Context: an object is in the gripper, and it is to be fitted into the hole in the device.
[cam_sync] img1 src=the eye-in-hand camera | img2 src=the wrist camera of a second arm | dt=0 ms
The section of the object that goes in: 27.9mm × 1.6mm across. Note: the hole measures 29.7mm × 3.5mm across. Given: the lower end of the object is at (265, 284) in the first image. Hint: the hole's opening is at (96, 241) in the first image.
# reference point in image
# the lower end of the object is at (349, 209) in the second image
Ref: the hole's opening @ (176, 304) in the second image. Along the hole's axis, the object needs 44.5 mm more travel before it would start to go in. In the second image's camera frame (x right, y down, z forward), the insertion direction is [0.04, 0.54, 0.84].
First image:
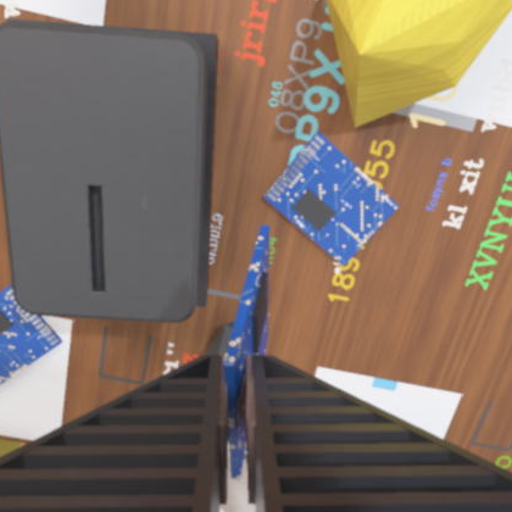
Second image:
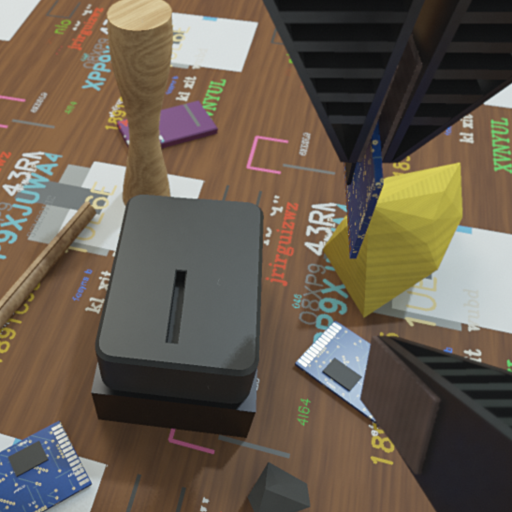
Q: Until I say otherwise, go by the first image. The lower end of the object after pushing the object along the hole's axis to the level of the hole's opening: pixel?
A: (257, 234)
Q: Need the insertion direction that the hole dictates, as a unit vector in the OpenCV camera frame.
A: [-0.01, -0.40, 0.92]
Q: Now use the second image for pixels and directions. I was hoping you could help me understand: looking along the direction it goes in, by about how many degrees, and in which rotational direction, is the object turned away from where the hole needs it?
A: 3.7° counterclockwise
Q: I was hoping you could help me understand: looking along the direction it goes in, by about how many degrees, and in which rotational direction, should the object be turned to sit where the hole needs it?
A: 3.7° clockwise
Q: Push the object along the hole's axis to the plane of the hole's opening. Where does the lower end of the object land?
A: (311, 306)
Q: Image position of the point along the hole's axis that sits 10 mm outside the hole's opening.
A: (177, 287)
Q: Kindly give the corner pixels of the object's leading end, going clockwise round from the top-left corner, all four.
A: (343, 162), (349, 162), (356, 258), (349, 259)
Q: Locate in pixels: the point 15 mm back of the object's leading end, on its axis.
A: (357, 180)
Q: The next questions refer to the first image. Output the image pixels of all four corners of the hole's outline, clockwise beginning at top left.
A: (87, 186), (100, 186), (104, 292), (92, 291)
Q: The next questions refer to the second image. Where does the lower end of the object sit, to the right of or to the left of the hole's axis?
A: Right
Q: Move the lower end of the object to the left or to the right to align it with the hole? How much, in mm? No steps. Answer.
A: 43.5 mm left
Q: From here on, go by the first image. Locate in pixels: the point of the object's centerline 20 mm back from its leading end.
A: (250, 349)
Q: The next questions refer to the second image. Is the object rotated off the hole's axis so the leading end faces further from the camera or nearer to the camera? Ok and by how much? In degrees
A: 19.9° further
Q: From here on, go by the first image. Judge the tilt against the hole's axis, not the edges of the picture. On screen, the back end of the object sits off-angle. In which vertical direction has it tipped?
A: Down
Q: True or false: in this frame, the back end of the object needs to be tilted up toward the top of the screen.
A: True
